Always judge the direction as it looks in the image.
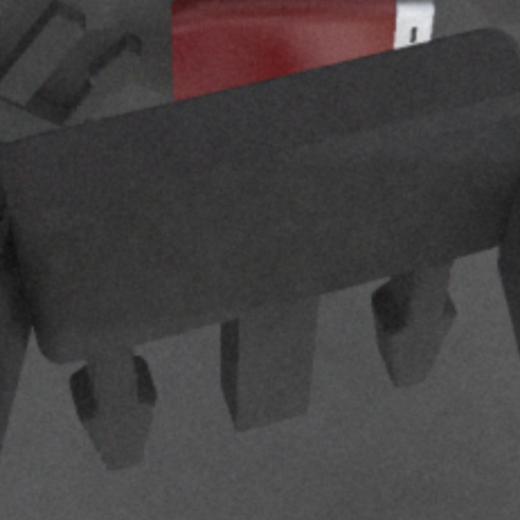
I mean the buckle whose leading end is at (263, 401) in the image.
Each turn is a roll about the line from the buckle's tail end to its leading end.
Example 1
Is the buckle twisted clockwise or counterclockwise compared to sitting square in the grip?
Counterclockwise

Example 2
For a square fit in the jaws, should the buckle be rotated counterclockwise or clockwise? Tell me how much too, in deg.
18° clockwise
